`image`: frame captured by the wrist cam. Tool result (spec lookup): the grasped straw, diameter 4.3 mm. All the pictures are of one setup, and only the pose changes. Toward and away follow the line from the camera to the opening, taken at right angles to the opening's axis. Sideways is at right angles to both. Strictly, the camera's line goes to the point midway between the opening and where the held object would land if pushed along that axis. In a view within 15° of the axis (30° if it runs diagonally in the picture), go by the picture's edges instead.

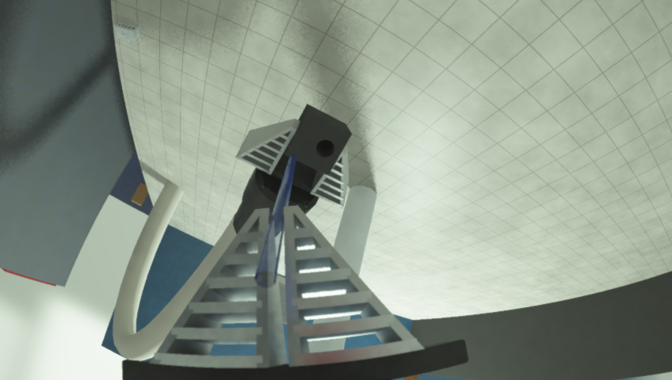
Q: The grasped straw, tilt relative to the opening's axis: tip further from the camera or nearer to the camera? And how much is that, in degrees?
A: Further, 8°

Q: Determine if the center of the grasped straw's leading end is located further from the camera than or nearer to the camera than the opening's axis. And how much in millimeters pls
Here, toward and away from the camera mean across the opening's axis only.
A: Further, 0.8 mm

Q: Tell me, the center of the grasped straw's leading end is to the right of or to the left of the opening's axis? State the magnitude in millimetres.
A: Left, 20.6 mm
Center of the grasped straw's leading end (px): (293, 157)
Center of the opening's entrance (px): (325, 148)
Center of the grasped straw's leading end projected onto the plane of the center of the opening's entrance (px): (293, 152)

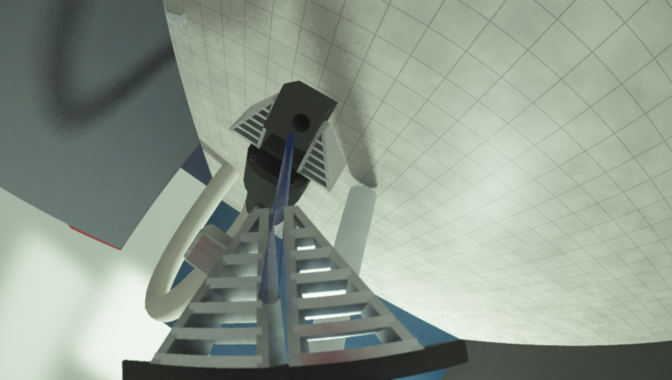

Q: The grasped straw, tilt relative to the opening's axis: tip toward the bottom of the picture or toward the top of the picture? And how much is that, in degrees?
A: 0°

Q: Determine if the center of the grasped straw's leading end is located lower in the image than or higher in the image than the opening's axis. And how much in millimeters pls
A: Lower, 6.1 mm

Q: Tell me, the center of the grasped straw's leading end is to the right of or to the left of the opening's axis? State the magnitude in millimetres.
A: Left, 2.8 mm
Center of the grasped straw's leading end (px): (291, 136)
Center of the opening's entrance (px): (300, 123)
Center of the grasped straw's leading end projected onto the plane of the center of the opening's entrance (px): (296, 132)

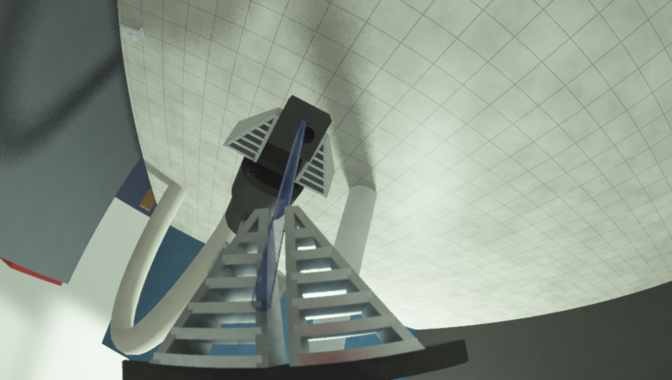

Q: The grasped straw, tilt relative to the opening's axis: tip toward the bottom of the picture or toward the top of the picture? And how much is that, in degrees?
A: Up, 5°

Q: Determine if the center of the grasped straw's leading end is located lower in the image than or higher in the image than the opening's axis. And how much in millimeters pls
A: Higher, 11.5 mm

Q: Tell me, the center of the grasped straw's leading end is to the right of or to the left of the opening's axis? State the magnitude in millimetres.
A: Left, 0.9 mm
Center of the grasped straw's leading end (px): (302, 123)
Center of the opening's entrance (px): (305, 135)
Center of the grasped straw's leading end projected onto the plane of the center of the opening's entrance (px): (304, 118)

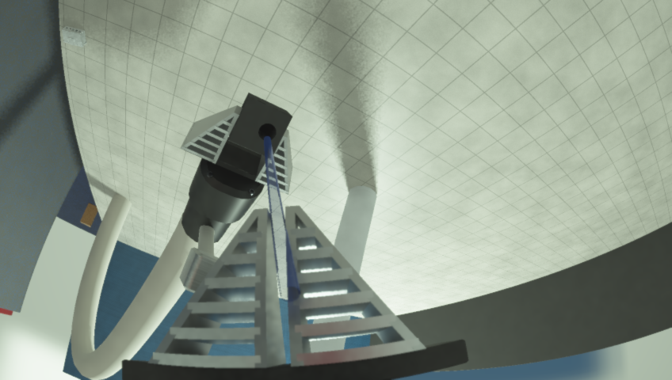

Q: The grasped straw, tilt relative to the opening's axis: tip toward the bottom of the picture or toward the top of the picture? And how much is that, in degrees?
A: 0°

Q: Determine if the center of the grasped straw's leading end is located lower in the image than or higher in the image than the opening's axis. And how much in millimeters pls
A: Lower, 0.4 mm

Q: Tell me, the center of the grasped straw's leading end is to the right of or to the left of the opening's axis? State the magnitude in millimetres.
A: Left, 1.5 mm
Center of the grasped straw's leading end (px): (267, 139)
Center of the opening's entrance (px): (267, 132)
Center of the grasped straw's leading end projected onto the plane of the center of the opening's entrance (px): (265, 133)

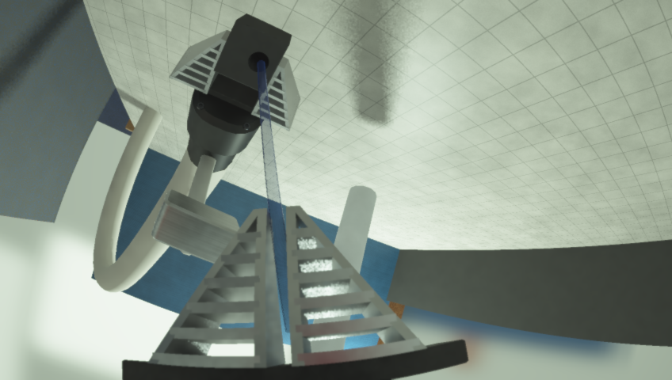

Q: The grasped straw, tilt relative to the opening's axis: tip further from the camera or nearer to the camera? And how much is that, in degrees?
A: Nearer, 5°

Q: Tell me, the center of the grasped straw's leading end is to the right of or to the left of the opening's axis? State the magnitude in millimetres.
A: Right, 1.7 mm
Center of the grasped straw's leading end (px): (261, 63)
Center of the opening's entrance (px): (258, 62)
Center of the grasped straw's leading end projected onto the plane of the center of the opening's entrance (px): (261, 62)

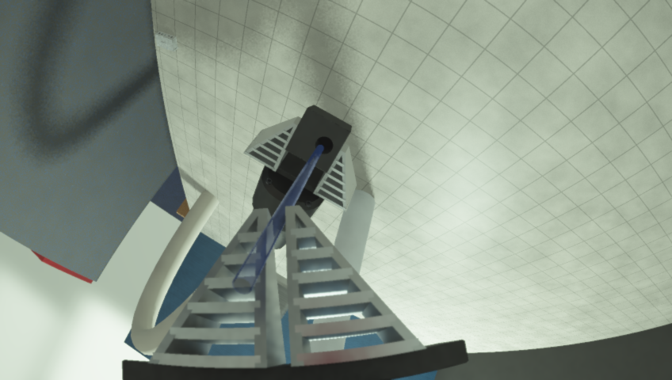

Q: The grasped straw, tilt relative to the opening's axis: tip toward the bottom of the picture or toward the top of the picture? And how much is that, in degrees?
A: 0°

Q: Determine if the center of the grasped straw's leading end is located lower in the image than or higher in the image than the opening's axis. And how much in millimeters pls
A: Higher, 1.4 mm

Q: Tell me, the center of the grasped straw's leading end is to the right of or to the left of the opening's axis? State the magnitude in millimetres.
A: Left, 0.5 mm
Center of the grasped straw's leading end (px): (320, 148)
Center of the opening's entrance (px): (324, 145)
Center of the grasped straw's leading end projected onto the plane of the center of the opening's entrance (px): (323, 143)
